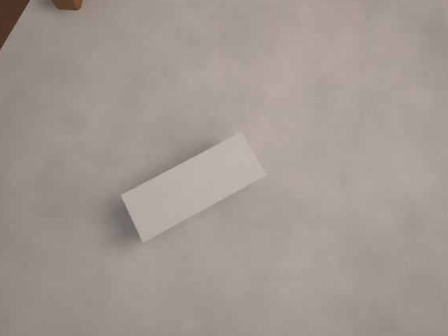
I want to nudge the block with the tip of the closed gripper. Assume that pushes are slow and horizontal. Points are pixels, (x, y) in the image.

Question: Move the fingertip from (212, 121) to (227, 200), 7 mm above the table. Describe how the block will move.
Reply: It slides, and turns clockwise by about 50° (seen from above).
